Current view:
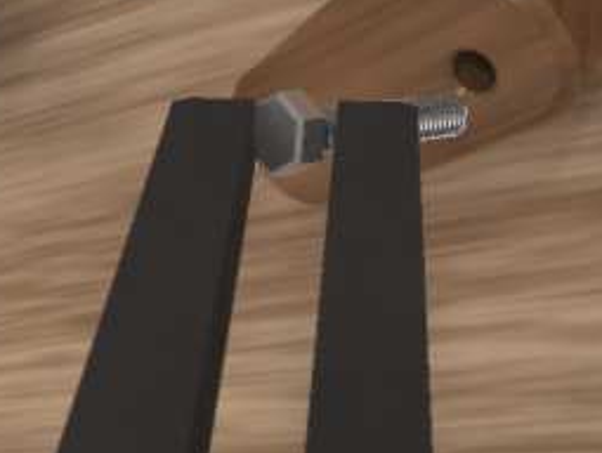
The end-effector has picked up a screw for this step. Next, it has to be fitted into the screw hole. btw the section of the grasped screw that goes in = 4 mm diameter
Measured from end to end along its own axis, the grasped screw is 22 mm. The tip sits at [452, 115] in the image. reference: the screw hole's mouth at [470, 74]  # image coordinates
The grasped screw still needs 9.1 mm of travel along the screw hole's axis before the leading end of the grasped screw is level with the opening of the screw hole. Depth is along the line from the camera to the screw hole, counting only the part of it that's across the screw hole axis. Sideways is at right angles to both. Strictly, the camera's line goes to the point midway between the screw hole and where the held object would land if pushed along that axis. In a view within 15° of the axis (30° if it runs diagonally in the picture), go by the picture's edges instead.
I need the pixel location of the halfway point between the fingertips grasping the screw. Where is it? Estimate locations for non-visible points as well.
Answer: [297, 126]

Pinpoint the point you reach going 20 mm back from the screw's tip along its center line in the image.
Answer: [293, 132]

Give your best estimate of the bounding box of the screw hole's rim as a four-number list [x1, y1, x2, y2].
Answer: [448, 53, 493, 96]

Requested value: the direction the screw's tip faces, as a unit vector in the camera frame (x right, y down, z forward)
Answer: [0.68, 0.02, 0.74]

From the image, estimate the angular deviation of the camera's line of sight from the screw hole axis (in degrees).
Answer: 39 deg

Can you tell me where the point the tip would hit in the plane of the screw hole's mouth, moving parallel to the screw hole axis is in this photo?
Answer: [492, 69]

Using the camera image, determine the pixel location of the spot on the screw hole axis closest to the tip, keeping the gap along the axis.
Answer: [430, 120]

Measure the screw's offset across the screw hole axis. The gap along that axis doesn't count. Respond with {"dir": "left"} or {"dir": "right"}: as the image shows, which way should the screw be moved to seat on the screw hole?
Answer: {"dir": "left"}

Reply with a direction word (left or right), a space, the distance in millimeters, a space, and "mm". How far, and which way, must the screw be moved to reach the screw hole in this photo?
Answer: left 1.2 mm

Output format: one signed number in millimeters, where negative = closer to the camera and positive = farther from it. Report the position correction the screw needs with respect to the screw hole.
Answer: 2.3

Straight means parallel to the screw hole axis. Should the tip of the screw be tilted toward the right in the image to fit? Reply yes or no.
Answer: no

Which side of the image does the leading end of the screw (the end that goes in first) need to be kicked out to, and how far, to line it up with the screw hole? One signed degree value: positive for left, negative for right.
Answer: 27°

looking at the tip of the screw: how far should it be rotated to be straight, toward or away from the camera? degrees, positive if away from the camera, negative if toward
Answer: -8°

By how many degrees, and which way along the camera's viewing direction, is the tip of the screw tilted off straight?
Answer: 8° away from the camera
